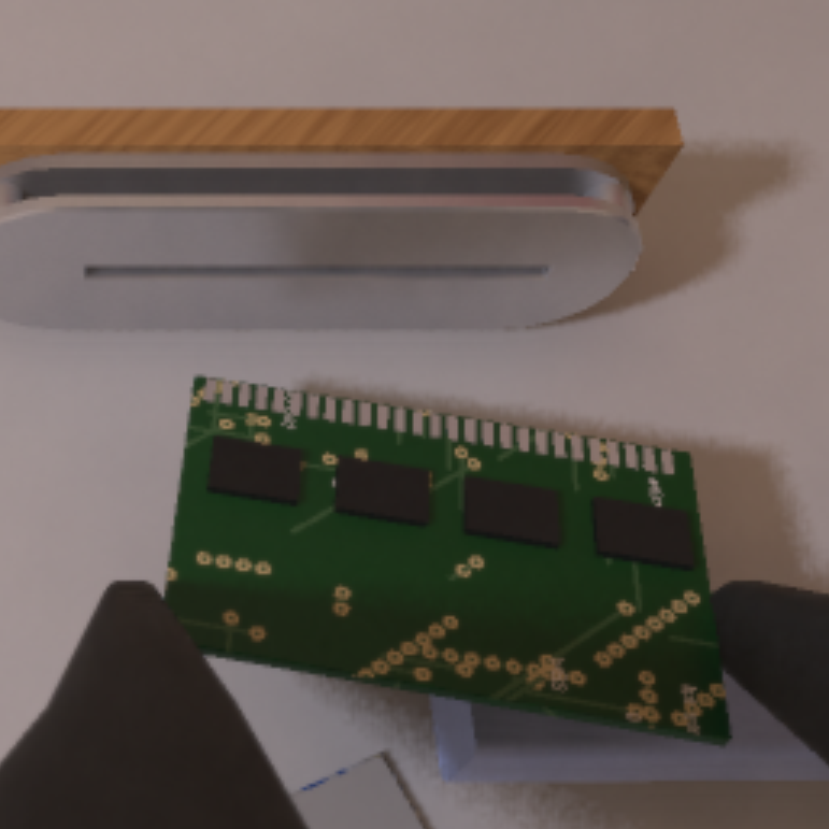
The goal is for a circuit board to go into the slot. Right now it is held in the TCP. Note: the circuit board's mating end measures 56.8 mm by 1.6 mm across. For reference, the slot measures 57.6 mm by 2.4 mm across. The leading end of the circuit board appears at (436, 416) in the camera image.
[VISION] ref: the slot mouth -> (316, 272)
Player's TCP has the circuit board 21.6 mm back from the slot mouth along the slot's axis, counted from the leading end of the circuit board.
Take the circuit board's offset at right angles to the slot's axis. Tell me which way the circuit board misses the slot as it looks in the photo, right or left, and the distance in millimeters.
Right, 11.6 millimeters
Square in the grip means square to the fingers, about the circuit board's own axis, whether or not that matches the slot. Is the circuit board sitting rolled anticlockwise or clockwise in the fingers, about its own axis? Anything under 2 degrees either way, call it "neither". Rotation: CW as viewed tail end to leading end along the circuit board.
neither
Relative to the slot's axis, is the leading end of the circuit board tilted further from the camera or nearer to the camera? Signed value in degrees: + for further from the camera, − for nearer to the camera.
17
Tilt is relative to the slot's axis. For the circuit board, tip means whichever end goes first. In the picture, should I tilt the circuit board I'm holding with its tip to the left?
Yes
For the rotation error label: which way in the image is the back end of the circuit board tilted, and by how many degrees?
Left, 6°
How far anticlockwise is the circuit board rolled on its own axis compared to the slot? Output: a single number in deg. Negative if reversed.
0
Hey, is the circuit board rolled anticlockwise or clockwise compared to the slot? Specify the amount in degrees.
0 degrees
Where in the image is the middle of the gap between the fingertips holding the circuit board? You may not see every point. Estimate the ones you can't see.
(431, 620)
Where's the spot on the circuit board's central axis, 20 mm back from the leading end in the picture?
(437, 552)
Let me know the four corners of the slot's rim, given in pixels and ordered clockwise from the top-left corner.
(86, 267), (550, 267), (543, 278), (85, 278)
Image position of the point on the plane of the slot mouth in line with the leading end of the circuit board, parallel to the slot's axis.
(413, 259)
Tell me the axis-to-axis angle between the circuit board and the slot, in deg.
18
